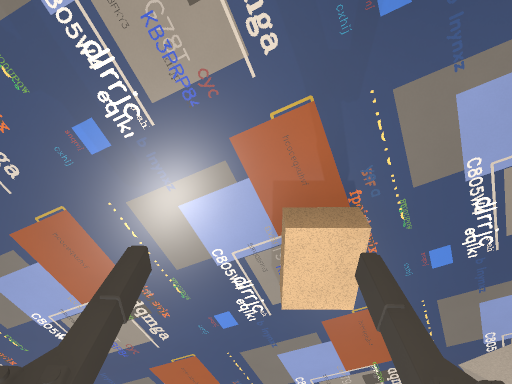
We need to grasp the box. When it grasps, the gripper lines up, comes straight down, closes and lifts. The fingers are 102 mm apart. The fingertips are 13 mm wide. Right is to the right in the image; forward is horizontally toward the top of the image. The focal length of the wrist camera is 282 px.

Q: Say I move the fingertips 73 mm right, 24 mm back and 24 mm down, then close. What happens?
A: A finger hits the box on the way in.

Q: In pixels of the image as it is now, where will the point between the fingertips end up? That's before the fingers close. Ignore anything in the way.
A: (376, 265)

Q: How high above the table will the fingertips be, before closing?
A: 12 mm

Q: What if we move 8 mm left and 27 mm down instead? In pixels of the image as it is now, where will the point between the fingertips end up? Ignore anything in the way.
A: (240, 229)

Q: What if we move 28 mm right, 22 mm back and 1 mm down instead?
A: (307, 291)

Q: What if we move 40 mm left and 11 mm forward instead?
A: (169, 242)
